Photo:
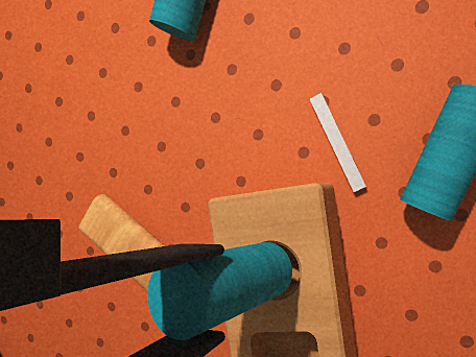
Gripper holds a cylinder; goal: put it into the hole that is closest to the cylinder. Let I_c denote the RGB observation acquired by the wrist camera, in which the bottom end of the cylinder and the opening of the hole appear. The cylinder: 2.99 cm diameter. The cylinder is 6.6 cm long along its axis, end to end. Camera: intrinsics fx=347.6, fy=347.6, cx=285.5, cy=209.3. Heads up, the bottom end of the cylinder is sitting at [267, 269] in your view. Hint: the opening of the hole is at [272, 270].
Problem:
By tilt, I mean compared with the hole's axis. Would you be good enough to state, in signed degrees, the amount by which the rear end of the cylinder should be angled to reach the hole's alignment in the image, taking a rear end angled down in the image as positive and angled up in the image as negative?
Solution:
+3°
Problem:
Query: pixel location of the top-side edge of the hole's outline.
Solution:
[272, 244]
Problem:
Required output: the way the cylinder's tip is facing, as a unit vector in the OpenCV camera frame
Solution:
[0.46, -0.01, 0.89]
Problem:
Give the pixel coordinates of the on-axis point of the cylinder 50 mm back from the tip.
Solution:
[205, 289]
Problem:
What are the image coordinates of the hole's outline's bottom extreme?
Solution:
[272, 297]
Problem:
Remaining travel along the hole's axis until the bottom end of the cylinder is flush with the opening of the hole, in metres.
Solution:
0.0077 m
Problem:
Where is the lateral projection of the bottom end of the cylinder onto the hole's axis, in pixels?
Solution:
[267, 274]
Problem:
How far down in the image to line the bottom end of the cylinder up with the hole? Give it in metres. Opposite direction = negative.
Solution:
+0.0024
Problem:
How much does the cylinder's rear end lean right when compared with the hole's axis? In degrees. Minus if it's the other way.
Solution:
-11
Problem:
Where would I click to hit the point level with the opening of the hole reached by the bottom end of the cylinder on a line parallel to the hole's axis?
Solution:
[272, 266]
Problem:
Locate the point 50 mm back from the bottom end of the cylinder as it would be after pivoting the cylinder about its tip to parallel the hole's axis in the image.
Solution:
[226, 299]
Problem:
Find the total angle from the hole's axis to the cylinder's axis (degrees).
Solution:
12 degrees
